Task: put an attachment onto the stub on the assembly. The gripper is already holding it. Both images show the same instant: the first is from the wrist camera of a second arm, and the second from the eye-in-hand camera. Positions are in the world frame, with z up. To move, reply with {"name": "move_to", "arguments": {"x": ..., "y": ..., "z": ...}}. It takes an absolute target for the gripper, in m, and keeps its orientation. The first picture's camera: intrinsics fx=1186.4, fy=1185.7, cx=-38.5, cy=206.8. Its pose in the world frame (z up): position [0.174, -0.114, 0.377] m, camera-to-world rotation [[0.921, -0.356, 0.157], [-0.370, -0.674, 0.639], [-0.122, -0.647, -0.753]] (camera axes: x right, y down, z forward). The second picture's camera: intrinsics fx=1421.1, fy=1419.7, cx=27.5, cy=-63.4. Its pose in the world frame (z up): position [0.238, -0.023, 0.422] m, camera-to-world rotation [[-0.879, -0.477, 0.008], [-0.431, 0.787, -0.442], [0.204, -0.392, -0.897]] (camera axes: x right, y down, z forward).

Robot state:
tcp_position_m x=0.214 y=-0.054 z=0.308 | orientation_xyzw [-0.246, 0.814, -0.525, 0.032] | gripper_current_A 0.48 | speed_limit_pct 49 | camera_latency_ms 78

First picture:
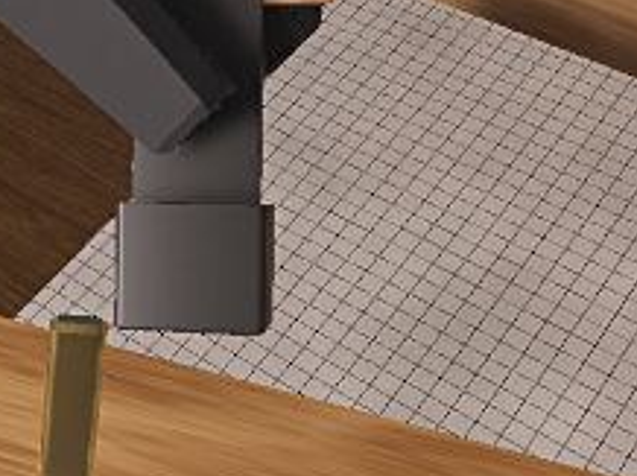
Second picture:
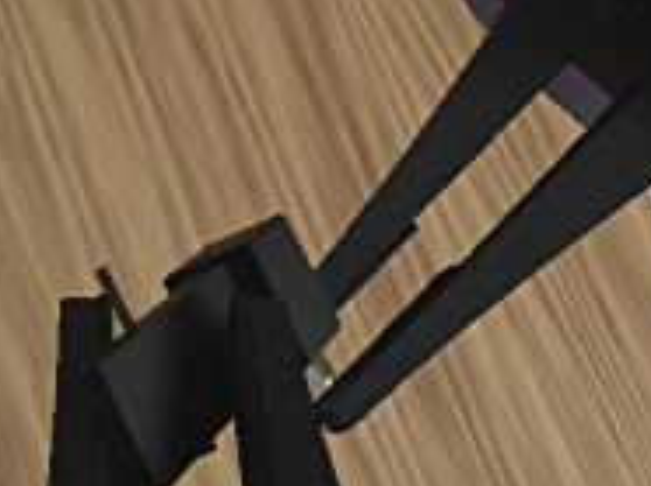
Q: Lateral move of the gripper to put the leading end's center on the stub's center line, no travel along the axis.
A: {"name": "move_to", "arguments": {"x": 0.209, "y": -0.044, "z": 0.306}}
